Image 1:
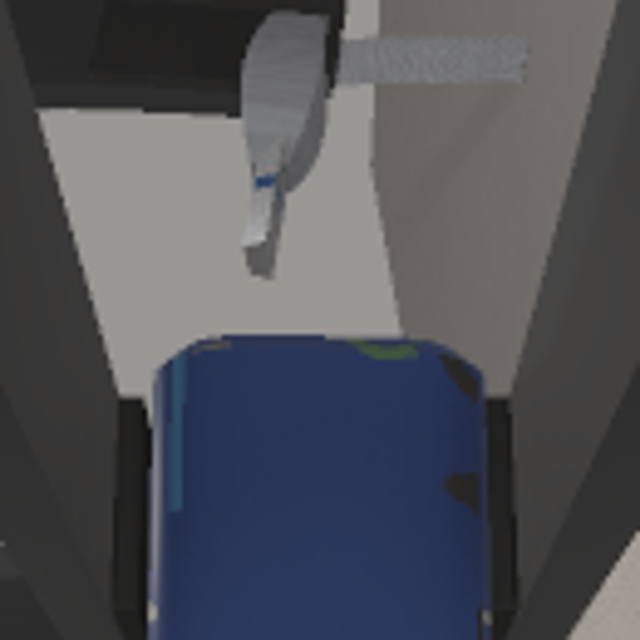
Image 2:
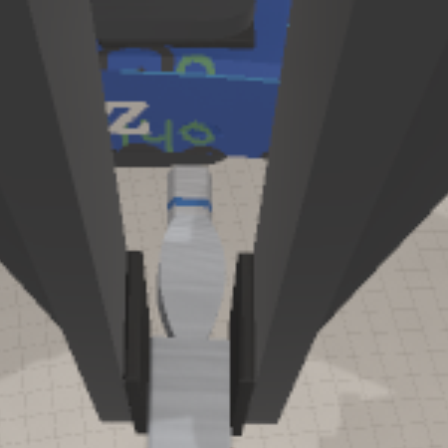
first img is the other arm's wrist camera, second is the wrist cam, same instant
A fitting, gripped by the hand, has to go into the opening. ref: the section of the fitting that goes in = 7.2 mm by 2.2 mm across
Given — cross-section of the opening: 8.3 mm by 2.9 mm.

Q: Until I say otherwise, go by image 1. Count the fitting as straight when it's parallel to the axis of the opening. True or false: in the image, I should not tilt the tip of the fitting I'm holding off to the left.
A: True
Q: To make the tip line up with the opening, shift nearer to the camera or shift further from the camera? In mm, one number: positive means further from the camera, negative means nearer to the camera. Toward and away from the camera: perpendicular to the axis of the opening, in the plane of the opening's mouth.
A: 0.7
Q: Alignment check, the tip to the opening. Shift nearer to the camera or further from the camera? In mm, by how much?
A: 0.7 mm further
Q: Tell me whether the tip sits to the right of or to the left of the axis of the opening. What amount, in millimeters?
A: 8.9 mm left
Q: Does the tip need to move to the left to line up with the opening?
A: No
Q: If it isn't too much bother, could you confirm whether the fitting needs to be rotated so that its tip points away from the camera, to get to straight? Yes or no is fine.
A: Yes
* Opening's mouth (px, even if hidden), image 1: (356, 435)
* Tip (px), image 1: (257, 260)
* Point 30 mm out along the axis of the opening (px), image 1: (353, 157)
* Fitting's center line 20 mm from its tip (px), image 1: (285, 100)
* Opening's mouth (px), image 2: (200, 129)
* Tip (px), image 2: (190, 169)
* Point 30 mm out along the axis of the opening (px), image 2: (187, 259)
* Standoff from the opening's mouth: 17.8 mm
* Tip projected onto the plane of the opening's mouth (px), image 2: (198, 96)
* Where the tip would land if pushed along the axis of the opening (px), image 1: (255, 432)
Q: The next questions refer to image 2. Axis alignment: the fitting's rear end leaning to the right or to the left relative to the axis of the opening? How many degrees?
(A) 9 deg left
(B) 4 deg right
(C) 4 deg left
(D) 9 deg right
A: B
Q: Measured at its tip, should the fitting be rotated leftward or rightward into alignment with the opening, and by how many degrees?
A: Rightward, 4°
